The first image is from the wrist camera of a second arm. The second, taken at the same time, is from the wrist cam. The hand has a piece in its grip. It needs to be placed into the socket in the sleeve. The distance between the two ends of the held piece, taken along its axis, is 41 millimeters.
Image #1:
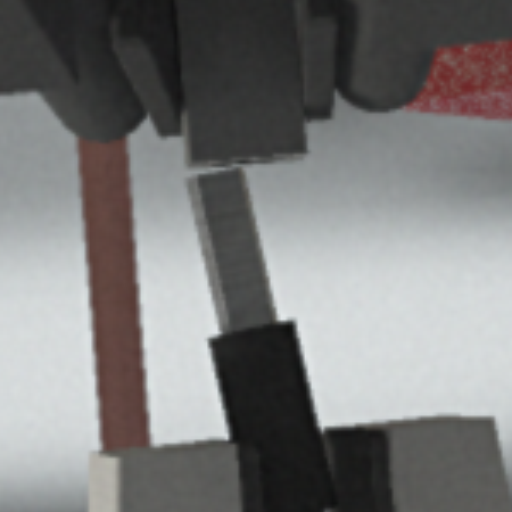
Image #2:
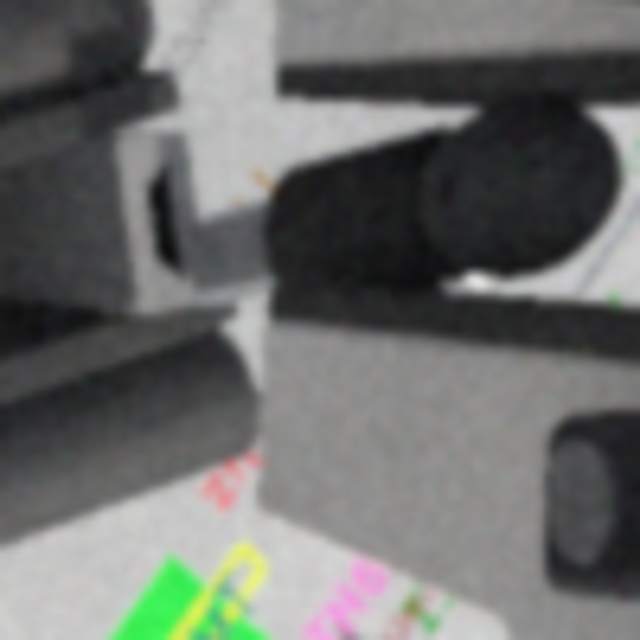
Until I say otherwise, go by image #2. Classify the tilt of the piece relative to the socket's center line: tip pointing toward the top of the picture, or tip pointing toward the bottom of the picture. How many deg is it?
Down, 7°
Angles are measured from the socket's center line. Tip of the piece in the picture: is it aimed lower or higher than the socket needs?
lower
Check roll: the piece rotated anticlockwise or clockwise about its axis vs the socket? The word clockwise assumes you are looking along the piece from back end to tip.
Clockwise
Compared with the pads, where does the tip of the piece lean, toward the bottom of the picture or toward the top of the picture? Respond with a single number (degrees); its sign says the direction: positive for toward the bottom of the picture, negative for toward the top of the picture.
7
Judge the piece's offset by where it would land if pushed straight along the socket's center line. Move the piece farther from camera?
No
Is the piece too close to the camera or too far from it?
Too far
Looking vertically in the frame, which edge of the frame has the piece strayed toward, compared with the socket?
The bottom edge
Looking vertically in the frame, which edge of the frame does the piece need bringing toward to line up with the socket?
The top edge
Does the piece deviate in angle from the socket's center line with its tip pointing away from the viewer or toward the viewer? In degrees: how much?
Away, 2°
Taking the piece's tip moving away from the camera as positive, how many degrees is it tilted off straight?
2°
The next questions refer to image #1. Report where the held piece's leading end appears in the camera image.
(215, 172)
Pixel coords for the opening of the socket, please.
(246, 161)
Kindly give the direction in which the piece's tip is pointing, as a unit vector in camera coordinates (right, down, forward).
[-0.22, -0.97, 0.10]
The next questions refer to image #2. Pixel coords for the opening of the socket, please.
(163, 221)
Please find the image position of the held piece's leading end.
(197, 260)
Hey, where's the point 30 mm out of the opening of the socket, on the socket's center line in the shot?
(443, 237)
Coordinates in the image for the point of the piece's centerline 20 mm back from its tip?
(366, 222)
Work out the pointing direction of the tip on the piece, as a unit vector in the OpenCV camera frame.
[-0.49, 0.12, 0.86]
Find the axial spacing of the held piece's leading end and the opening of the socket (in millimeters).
0.4 mm
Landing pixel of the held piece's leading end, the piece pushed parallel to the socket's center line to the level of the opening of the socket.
(193, 260)
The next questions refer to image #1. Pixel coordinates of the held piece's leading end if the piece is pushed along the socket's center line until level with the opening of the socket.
(215, 166)
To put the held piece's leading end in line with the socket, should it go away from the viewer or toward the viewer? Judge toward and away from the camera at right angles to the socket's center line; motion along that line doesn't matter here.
Toward
